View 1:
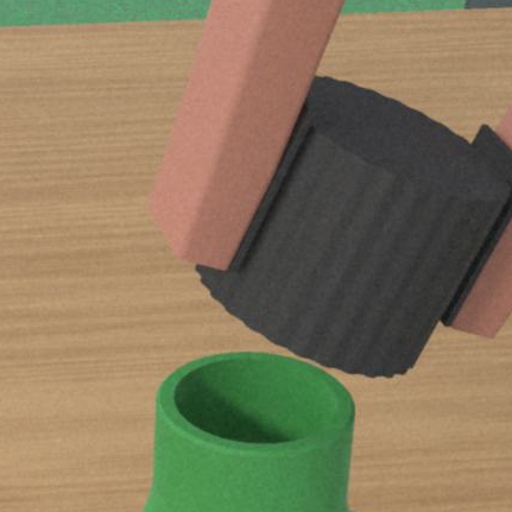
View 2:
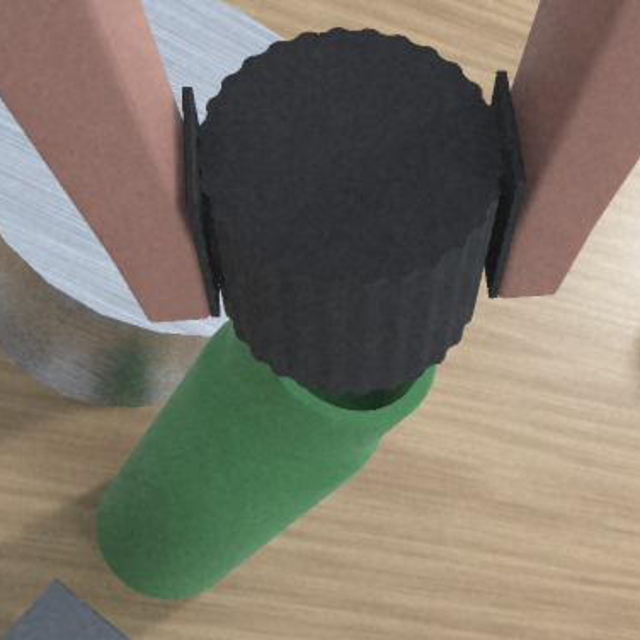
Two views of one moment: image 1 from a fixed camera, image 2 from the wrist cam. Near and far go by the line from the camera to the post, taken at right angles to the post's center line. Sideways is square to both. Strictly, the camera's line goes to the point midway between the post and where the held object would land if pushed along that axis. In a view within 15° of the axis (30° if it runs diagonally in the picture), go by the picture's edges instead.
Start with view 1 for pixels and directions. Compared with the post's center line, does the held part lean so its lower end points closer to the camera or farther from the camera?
closer
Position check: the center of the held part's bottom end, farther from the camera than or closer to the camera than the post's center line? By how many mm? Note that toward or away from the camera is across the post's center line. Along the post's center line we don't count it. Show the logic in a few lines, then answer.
View 1: lower end at (305, 308), post at (255, 399)
View 2: lower end at (349, 277), post at (350, 335)
Let g be the gap along the axis, d the offset away from view 1's camera, and s the offset to the right in view 1
s ≈ 6.6 mm
In view 1 it looks 14.6 mm out along the axis: 0.85 g + 0.52 d - 0.01 s = 14.6
In view 2 it looks 6.0 mm out along the axis: 0.55 g - 0.78 d - 0.29 s = 6.0
Solving: g = 16.4 mm, d = 1.4 mm
=> 1.4 mm farther
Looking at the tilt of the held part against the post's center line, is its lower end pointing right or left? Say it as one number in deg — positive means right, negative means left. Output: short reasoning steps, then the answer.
Lower end at (305, 308)
30 mm back along its center line: (393, 139)
If it were straight, that would be at (319, 128)
The difference has a component of 75.2 px right
At about 6.9 px/mm, that's 75.2 / 6.9 = 10.9 mm
Its top leans asin(10.9 / 30) = 21° that way, so its lower end points left
=> -21
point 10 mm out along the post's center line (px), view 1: (259, 344)
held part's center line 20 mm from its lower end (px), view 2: (350, 199)
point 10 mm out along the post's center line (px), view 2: (375, 308)
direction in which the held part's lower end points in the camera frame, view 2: [-0.05, 0.40, 0.92]
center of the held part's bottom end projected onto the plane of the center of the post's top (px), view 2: (310, 324)
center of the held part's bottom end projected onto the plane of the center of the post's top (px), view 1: (298, 398)
